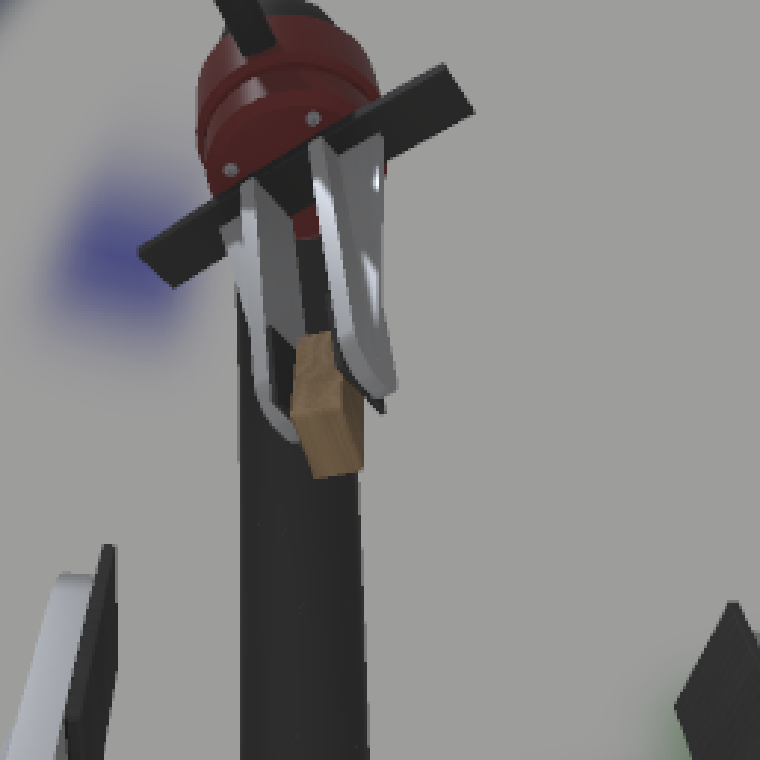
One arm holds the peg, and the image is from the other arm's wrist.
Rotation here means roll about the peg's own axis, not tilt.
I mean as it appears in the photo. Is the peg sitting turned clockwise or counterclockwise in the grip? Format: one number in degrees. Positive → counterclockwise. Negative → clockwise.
-18
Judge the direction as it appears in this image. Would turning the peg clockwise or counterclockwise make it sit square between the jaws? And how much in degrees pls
18° counterclockwise
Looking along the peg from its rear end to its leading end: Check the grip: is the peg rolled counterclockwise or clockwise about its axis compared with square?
counterclockwise
